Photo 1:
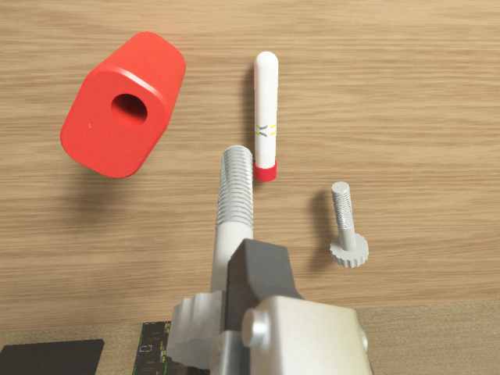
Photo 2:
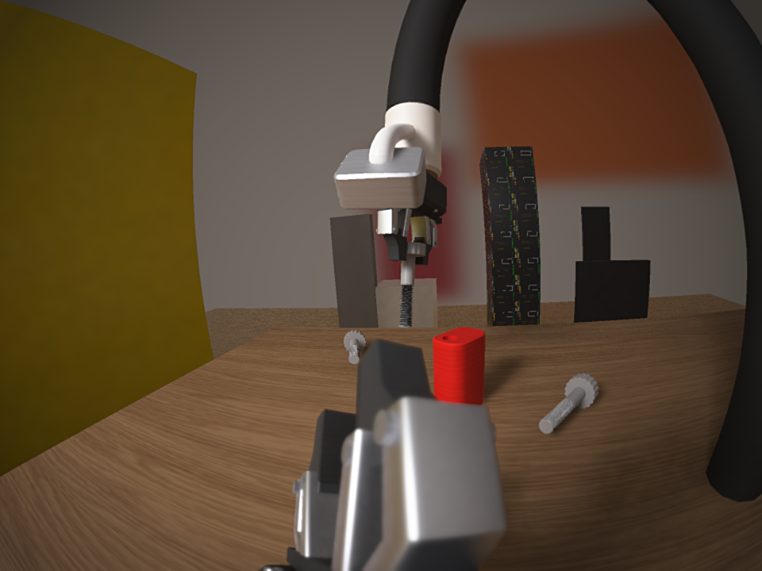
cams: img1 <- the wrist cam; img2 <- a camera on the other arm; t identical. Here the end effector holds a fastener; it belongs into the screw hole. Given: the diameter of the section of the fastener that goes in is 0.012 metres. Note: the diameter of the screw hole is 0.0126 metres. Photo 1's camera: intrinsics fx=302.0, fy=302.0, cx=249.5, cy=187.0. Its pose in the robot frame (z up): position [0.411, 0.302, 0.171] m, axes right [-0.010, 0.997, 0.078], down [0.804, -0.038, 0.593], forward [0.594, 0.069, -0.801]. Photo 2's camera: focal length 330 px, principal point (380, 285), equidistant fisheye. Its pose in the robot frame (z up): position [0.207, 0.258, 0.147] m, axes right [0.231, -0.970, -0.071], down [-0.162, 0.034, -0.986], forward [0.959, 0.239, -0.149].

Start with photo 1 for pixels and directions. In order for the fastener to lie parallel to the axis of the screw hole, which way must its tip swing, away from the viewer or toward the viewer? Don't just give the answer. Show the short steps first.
Tip at (237, 156)
30 mm back along its center line: (234, 217)
If it were straight, that would be at (241, 205)
The difference has a component of 14.6 px away from the viewer
At about 2.49 px/mm, that's 14.6 / 2.49 = 5.9 mm
Its tail end leans asin(5.9 / 30) = 11° that way, so its tip points toward the viewer
Answer: Away
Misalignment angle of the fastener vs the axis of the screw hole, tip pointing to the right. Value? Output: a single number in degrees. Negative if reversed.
1
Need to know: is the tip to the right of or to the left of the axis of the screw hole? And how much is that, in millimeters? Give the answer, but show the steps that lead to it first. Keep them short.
Tip at (237, 156), screw hole at (129, 110)
Gap along the axis ≈ 4.6 mm
Pushed straight in, it lands at (236, 150)
Its miss has a component of 112.9 px to the right
Scale that way ≈ 2.71 px/mm
Offset = 112.9 / 2.71 = 41.7 mm
Answer: 41.7 mm right
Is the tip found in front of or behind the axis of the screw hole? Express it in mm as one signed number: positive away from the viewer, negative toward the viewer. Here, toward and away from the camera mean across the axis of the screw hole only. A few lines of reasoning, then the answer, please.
Photo 1: tip at (237, 156), screw hole at (129, 110)
Photo 2: tip at (405, 326), screw hole at (450, 337)
Let g be the gap along the axis, d the offset away from photo 1's camera, and s the offset to the right in photo 1
s ≈ 41.7 mm
In photo 1 it looks -7.2 mm out along the axis: 0.46 g + 0.82 d - 0.34 s = -7.2
In photo 2 it looks 10.3 mm out along the axis: 0.95 g + 0.3 d + 0.1 s = 10.3
Solving: g = 4.6 mm, d = 5.9 mm
Answer: 5.9
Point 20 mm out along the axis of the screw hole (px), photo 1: (113, 136)
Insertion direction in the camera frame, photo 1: [-0.08, -0.59, 0.80]
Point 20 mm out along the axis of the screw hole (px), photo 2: (449, 313)
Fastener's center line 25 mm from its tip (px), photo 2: (406, 297)
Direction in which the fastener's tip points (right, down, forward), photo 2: [-0.04, 1.00, -0.01]
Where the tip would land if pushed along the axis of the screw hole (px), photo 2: (405, 331)
